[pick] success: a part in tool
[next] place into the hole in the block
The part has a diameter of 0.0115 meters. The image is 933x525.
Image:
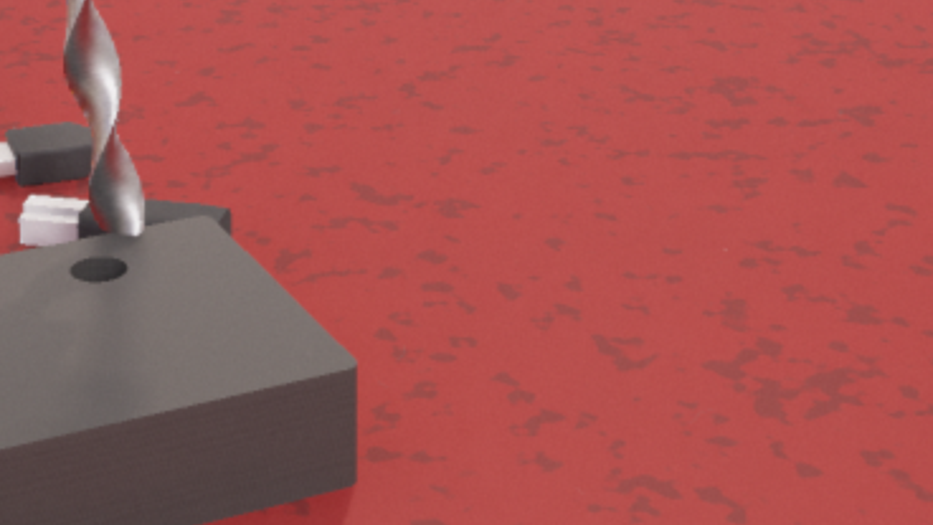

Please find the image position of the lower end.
(121, 228)
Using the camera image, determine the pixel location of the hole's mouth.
(98, 269)
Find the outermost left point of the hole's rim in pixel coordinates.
(69, 271)
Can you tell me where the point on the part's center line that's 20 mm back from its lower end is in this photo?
(105, 140)
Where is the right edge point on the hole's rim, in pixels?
(127, 267)
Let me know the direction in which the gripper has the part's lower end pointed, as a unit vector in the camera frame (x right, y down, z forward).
[0.16, 0.91, 0.39]
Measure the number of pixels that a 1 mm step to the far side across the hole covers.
2.2
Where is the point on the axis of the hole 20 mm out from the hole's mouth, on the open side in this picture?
(93, 178)
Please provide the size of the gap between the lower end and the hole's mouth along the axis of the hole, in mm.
0.8
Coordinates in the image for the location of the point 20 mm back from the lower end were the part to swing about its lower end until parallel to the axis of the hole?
(116, 140)
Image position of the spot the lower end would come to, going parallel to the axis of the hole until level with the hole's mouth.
(121, 231)
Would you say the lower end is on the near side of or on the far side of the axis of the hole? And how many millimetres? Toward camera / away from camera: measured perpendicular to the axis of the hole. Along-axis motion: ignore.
17.3 mm to the far side
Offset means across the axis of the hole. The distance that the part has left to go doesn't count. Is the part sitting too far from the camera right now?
Yes
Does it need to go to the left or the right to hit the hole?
left
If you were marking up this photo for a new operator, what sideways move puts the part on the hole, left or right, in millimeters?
Left, 5.2 mm
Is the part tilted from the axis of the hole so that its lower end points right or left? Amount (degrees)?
7 deg right
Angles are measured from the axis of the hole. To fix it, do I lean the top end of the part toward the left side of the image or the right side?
Right side
